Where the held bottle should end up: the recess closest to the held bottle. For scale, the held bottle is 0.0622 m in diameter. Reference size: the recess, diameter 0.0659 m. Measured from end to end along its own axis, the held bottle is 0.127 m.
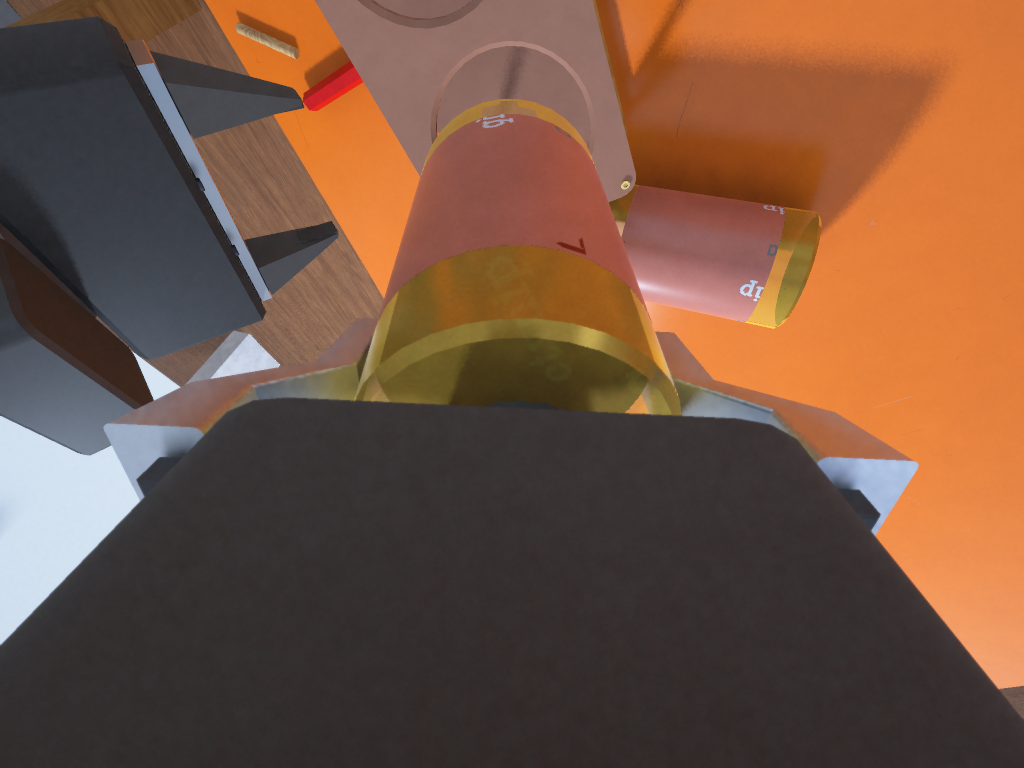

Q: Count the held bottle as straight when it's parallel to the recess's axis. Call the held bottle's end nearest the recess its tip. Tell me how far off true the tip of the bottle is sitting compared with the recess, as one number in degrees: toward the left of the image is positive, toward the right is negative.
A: 3°
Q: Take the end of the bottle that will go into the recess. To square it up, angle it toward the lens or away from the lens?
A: Toward the lens
